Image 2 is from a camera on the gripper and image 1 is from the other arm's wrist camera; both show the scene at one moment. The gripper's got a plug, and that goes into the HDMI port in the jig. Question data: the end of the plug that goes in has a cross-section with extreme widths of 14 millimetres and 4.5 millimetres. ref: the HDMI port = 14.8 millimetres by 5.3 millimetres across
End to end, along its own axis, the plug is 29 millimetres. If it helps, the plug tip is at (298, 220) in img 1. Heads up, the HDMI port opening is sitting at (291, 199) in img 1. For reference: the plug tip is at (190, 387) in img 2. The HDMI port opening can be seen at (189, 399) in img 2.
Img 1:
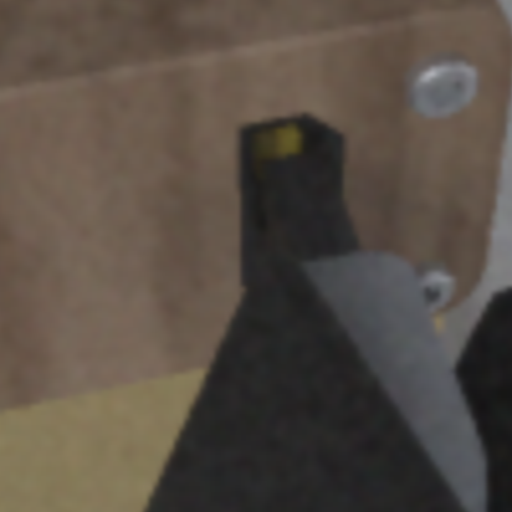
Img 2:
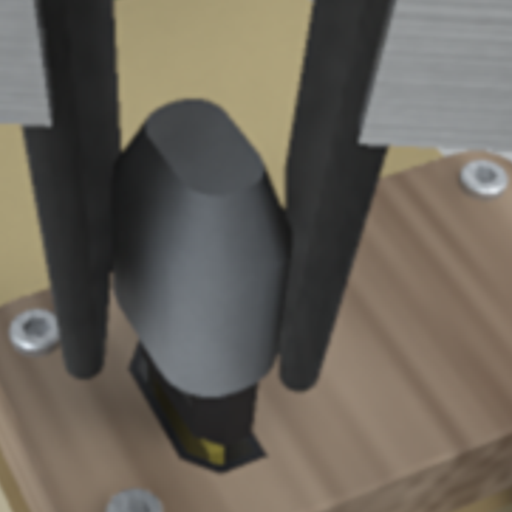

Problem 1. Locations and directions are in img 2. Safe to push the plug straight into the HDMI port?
Not yet. Roll the plug 2° clockwise, as seen from its rear end. Then push it straight in.
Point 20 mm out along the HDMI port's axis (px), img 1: (377, 454)
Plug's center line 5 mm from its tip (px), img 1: (318, 279)
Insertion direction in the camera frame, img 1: [-0.26, -0.71, 0.66]
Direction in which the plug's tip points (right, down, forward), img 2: [-0.03, 0.62, 0.79]
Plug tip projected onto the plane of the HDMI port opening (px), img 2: (189, 400)
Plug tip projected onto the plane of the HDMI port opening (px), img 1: (291, 199)
